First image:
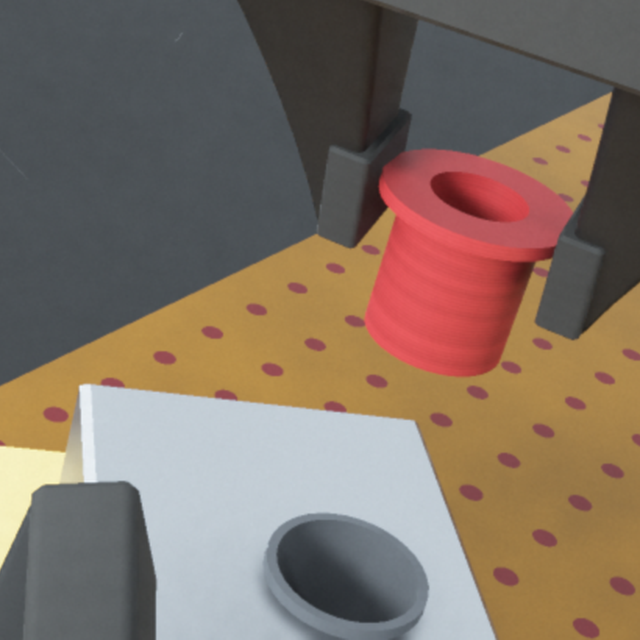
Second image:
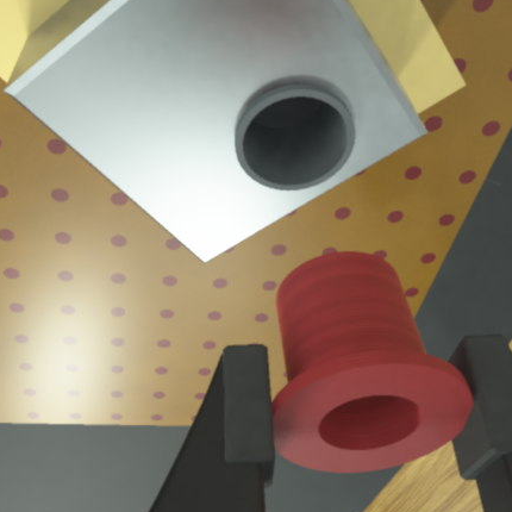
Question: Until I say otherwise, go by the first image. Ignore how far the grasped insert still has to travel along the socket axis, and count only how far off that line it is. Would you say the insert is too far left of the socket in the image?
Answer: No
